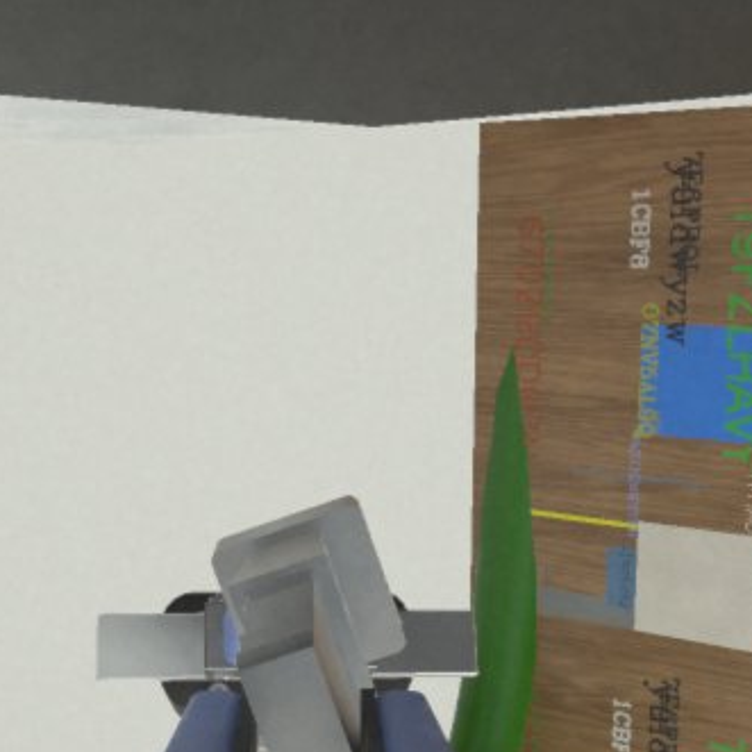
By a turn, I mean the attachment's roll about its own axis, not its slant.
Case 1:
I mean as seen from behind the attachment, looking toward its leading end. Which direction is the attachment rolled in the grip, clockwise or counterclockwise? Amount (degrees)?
19° counterclockwise
